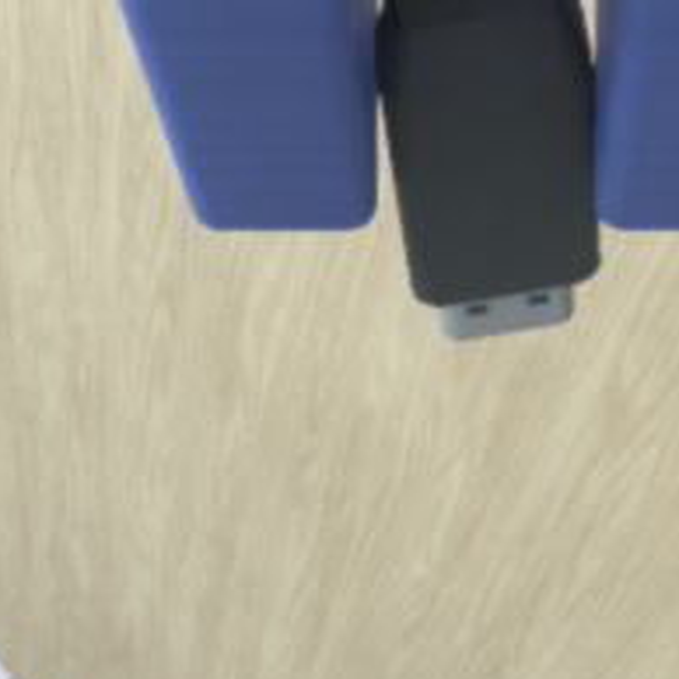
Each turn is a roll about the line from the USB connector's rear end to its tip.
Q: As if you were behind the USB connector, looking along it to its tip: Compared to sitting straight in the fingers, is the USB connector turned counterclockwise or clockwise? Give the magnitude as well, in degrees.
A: Counterclockwise, 9°

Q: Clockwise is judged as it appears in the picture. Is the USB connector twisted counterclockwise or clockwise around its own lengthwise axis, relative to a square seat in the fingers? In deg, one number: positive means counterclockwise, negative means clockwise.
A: 9

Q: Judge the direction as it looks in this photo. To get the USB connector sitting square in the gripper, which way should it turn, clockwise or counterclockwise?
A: Clockwise
